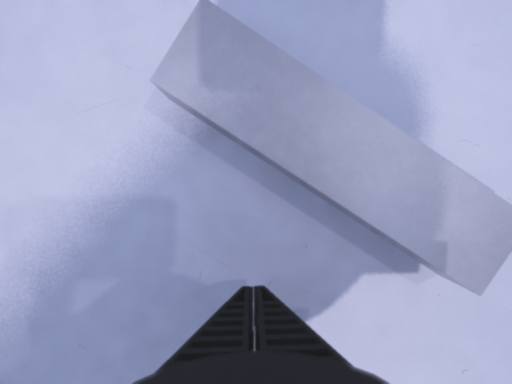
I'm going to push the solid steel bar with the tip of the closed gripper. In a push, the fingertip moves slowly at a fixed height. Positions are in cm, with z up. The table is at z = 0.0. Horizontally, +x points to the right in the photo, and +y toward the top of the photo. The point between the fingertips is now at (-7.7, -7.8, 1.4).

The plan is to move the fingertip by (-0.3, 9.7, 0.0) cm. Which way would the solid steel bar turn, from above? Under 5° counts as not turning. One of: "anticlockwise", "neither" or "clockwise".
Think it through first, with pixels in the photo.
The push goes from (253, 296) to (244, 41).
In the photo, it goes mostly up.
The center of mass is at (336, 154).
The push's line passes left of the center of mass.
Pushing up, left of the center of mass, turns it clockwise.
Answer: clockwise
